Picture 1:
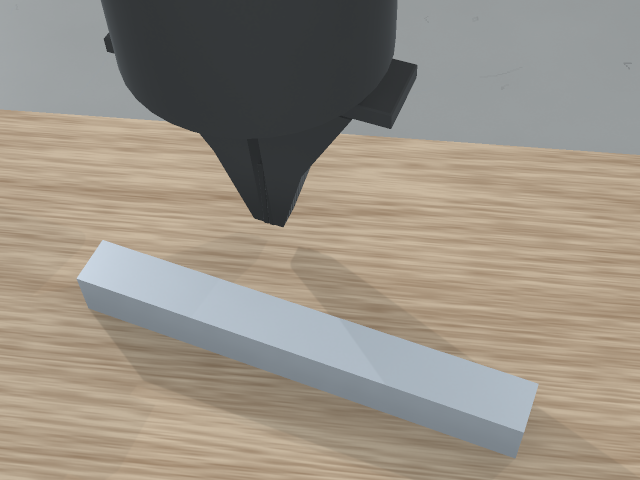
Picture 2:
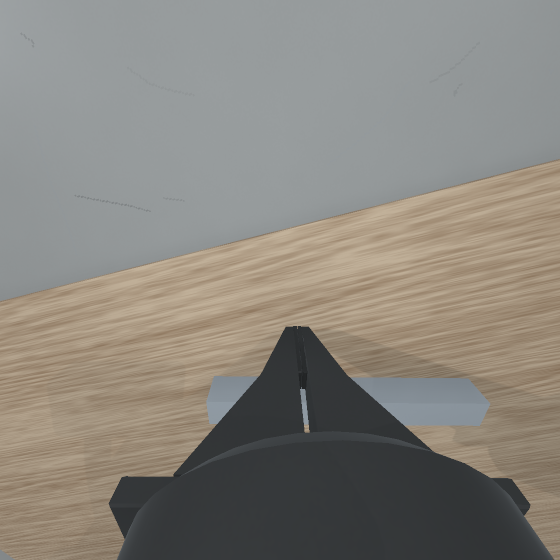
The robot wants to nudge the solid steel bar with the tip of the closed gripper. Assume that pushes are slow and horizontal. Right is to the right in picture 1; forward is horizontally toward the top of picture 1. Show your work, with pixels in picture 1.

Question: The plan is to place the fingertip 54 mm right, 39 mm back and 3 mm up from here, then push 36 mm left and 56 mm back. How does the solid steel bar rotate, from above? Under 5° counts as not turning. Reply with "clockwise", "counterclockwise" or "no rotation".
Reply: Center of mass: [298, 343]
Path: [434, 300] to [324, 462]
Looking along the push, its line passes 30 mm left of the center of mass.
Pushing on the left turns it clockwise.
Answer: clockwise
